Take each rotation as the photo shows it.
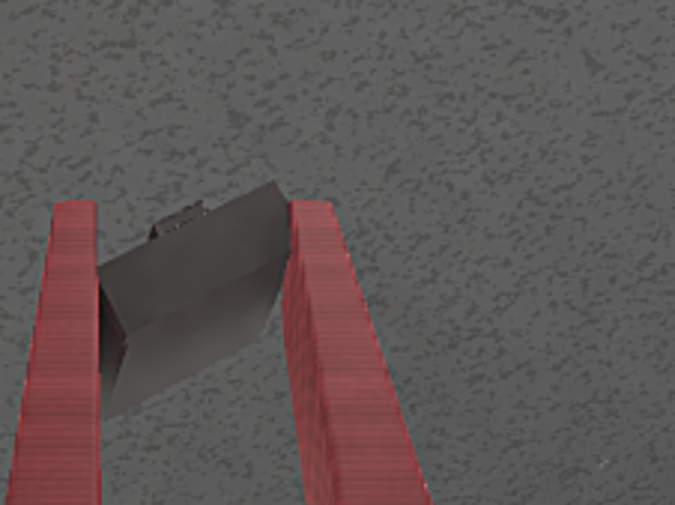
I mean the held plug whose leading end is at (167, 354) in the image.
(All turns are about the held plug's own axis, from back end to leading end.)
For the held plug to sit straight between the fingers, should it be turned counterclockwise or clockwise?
clockwise
